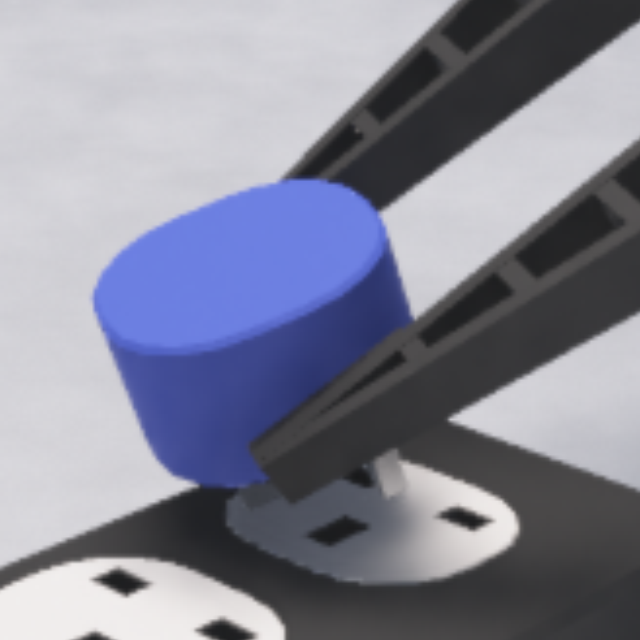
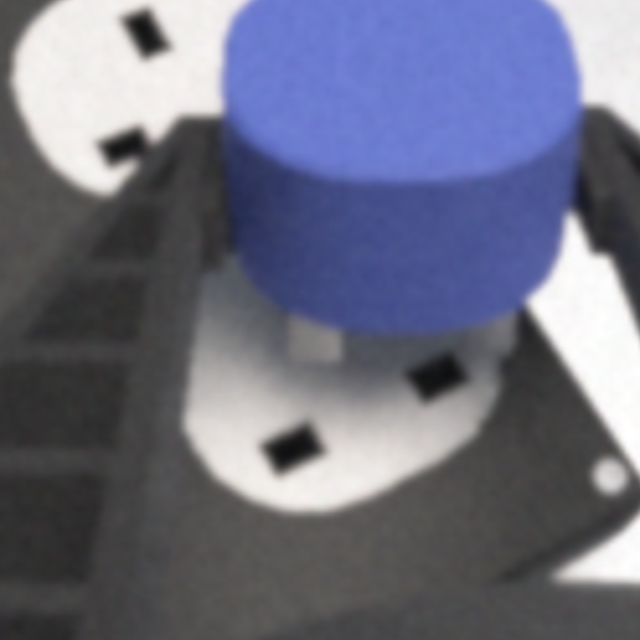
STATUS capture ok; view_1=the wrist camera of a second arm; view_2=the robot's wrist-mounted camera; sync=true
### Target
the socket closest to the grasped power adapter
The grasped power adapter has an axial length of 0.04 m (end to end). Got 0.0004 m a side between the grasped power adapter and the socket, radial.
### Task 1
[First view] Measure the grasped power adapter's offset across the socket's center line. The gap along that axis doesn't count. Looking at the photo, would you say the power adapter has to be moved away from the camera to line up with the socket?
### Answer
No
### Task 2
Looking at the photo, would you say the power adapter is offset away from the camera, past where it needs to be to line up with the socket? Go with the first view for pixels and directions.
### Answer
Yes
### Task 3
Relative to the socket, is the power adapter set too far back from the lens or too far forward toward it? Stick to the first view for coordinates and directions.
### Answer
Too far back from the lens, 5.9 mm.
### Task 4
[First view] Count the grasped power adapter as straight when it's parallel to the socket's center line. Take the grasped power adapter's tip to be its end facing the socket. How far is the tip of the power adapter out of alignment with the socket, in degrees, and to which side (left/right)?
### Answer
16 degrees, right
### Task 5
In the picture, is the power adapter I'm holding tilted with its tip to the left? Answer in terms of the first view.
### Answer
No
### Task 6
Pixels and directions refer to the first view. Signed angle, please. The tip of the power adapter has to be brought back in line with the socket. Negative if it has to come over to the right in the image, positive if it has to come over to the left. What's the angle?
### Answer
16°
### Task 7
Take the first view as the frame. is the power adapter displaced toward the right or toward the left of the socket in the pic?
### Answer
toward the left
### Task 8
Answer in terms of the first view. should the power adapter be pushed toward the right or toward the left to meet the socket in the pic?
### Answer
toward the right
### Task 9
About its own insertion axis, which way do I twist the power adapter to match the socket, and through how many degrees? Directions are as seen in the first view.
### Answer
Counterclockwise, through 28 degrees.
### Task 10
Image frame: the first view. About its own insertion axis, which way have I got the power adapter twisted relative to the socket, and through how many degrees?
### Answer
Clockwise, through 28 degrees.
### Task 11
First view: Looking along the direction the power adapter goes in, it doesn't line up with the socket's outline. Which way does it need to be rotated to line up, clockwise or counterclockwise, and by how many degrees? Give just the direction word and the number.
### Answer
counterclockwise 28
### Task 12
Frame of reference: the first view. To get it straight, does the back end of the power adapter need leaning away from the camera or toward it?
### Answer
Away from the camera
